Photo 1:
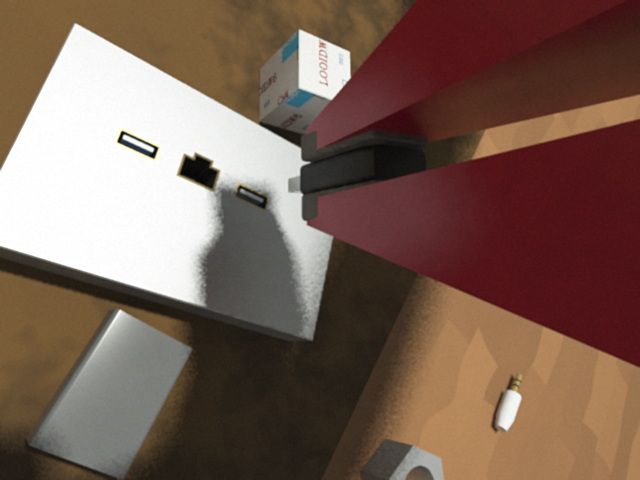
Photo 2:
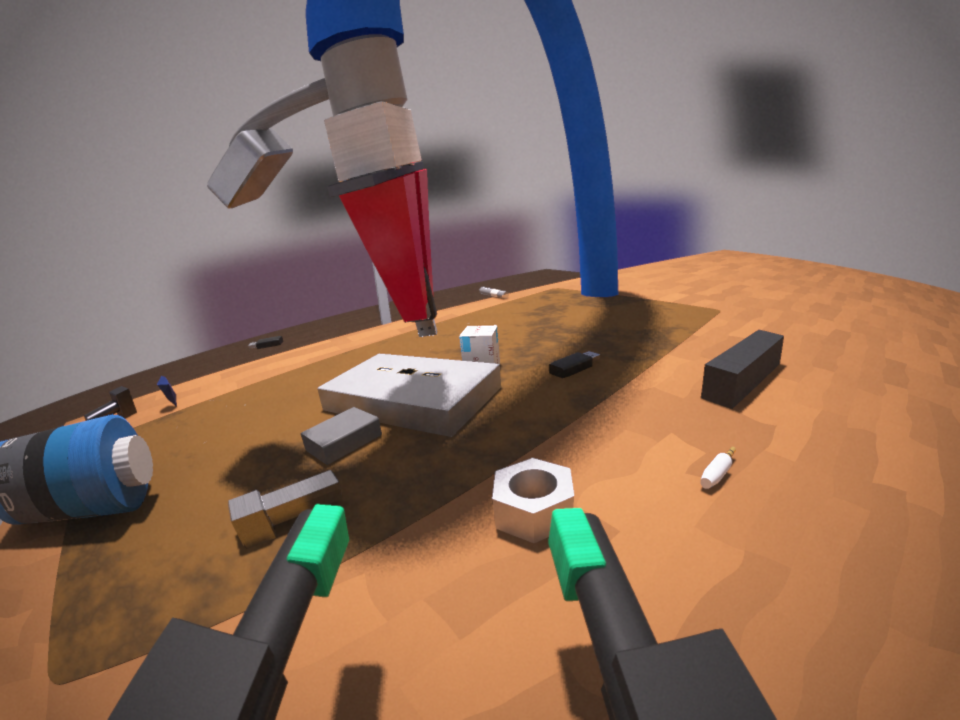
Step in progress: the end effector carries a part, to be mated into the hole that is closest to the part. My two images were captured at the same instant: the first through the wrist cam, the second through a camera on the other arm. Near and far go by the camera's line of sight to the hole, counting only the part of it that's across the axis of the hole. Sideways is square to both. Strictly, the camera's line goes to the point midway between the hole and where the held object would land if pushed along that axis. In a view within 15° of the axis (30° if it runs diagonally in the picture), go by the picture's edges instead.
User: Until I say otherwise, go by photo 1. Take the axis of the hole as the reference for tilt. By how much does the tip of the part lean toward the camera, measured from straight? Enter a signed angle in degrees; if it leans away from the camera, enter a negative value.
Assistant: -8.2°

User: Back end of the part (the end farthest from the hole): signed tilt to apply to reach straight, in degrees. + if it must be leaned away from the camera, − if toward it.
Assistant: 8.2°

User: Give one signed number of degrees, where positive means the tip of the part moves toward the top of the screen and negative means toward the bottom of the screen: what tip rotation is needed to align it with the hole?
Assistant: -6.5

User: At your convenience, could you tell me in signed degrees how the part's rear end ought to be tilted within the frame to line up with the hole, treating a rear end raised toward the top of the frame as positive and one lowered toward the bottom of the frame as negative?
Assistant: +6.5°

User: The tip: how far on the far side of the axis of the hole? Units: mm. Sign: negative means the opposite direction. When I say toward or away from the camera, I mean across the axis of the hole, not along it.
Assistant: 1

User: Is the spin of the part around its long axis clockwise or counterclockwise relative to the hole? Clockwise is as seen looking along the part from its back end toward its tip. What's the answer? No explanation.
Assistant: counterclockwise

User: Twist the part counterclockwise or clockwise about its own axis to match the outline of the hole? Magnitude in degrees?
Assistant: 20.8 degrees clockwise

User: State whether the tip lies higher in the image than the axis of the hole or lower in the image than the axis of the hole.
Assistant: lower

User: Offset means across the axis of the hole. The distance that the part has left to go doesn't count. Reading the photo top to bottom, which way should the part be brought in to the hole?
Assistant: Toward the top
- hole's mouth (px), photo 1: [252, 197]
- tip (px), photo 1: [304, 186]
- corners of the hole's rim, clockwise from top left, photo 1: [238, 184], [268, 198], [265, 209], [235, 196]
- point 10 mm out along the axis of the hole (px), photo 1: [265, 189]
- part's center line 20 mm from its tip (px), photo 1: [340, 178]
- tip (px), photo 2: [428, 334]
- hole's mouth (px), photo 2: [431, 374]
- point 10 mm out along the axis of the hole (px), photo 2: [429, 361]
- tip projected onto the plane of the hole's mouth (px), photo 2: [434, 376]
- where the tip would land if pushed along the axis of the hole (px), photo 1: [259, 208]

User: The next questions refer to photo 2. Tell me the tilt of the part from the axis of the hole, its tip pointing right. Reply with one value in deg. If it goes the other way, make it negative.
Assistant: 6.5

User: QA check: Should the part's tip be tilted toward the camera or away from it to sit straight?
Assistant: The tip should be tilted 8.2° toward the camera.

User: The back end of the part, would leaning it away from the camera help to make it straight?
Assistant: Yes

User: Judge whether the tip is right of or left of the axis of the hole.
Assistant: right

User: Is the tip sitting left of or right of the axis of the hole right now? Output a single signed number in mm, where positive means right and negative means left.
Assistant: 2
